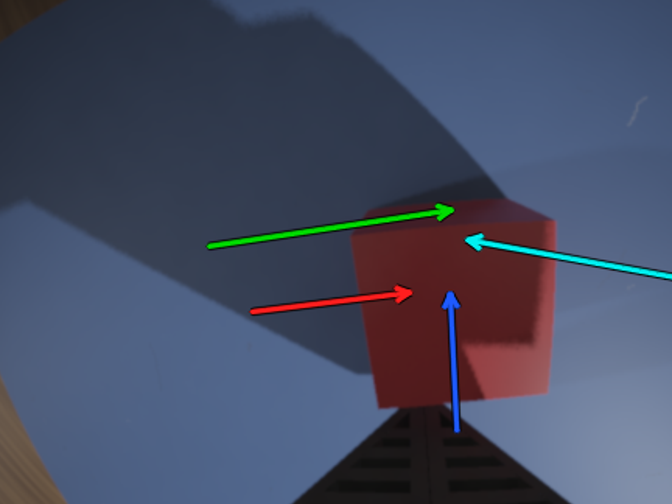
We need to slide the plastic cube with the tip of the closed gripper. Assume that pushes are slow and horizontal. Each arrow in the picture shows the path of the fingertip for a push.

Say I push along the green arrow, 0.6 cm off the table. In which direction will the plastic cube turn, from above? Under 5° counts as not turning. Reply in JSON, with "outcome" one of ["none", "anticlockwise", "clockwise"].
{"outcome": "clockwise"}
